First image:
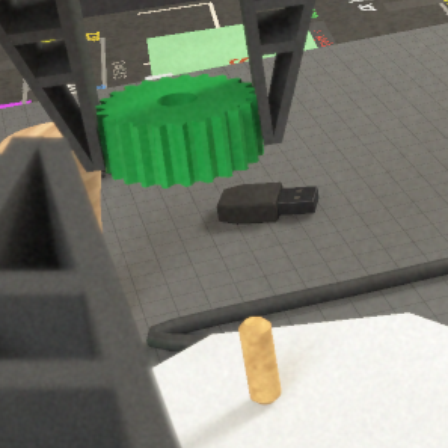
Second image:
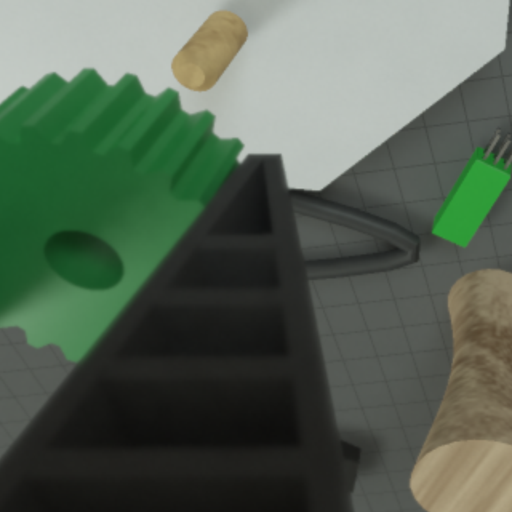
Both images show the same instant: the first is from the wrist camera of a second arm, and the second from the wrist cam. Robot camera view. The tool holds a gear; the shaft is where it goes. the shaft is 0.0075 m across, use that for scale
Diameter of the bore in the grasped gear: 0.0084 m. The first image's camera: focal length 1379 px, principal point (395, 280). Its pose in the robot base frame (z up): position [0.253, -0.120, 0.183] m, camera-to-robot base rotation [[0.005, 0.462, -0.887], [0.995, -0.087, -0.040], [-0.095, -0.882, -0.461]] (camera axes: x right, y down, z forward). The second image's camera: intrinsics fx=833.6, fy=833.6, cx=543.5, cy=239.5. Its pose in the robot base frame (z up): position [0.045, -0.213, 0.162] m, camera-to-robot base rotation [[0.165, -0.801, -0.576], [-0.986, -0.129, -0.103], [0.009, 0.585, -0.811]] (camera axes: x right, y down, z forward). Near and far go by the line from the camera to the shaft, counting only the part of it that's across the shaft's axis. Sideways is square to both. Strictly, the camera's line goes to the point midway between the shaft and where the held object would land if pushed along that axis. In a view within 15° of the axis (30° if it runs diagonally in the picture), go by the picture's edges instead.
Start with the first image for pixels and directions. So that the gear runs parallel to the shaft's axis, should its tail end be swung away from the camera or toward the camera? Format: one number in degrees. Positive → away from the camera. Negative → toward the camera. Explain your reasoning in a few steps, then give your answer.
If it were straight, the gear would be seen about 69° from end-on
It's seen about 70° from end-on
Its tail end leans 70 - 69 = 1° away from the camera, so its leading end points toward the camera
Answer: -1
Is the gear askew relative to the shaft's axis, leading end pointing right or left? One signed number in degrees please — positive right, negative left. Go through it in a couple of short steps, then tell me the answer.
Leading end at (185, 157)
10 mm back along its center line: (178, 112)
If it were straight, that would be at (177, 112)
The difference has a component of 1.7 px right
At about 4.87 px/mm, that's 1.7 / 4.87 = 0.3 mm
Its tail end leans asin(0.3 / 10) = 2° that way, so its leading end points left
Answer: -2
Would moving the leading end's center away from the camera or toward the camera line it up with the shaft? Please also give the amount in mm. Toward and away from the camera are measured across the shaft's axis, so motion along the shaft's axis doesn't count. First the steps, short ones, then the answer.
The first image: leading end at (185, 157), shaft at (253, 321)
The second image: leading end at (134, 195), shaft at (191, 75)
Let g be the gap along the axis, d the offset away from the first image's camera, and s the offset to the right in the first image
s ≈ -8.7 mm
In the first image it looks 36.3 mm out along the axis: 0.88 g + 0.47 d + 0.01 s = 36.3
In the second image it looks 3.3 mm across the axis (right is positive): 0.71 d - 0.7 s = 3.3
Solving: g = 43.4 mm, d = -3.9 mm
Answer: 3.9 mm away
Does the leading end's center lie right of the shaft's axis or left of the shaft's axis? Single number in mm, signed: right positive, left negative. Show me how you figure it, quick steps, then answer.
Leading end at (185, 157), shaft at (253, 321)
Gap along the axis ≈ 43.5 mm
Pushed straight on, it lands at (217, 335)
Its miss has a component of 38.6 px left
Scale that way ≈ 4.44 px/mm
Offset = 38.6 / 4.44 = 8.7 mm
Answer: -8.7
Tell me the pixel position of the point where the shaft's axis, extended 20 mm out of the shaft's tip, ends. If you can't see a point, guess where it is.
(240, 242)
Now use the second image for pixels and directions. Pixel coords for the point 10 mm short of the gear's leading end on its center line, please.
(96, 245)
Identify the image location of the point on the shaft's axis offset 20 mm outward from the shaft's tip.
(145, 133)
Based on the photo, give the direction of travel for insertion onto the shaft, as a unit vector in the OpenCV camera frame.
[-0.01, -0.58, 0.81]
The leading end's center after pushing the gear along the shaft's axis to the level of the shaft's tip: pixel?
(238, 51)
